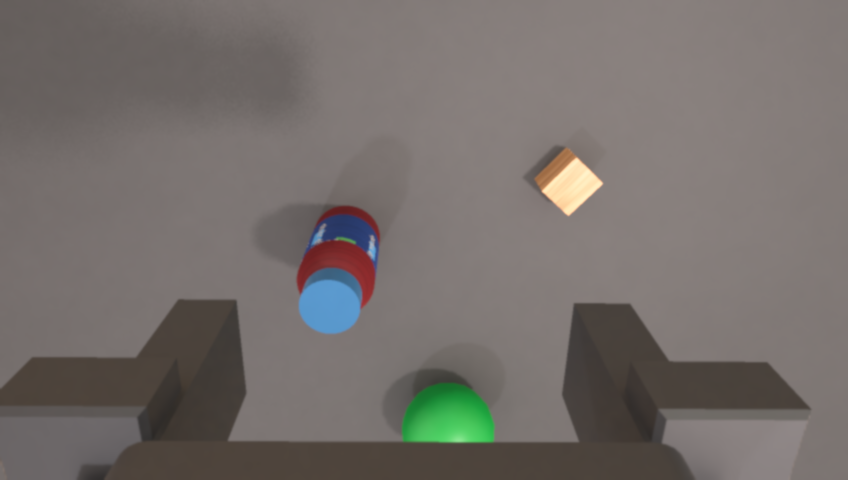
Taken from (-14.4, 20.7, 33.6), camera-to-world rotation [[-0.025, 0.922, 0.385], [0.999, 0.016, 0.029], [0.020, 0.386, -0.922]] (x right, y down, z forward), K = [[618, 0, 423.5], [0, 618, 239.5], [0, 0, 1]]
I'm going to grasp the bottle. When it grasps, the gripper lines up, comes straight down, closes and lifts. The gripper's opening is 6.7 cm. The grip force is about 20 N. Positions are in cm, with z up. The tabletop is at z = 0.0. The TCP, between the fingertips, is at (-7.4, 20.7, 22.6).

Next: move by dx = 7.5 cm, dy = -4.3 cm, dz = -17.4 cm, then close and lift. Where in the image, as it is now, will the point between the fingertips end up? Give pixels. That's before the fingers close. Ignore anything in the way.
(322, 285)

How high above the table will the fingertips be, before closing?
5.2 cm

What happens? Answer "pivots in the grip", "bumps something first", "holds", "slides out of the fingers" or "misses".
holds

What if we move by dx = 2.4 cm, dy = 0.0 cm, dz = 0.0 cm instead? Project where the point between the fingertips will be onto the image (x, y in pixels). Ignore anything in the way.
(404, 439)

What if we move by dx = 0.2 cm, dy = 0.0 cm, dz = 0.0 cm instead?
(405, 355)

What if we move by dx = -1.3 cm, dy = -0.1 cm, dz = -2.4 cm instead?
(401, 242)

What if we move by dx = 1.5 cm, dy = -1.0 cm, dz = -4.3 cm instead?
(371, 308)
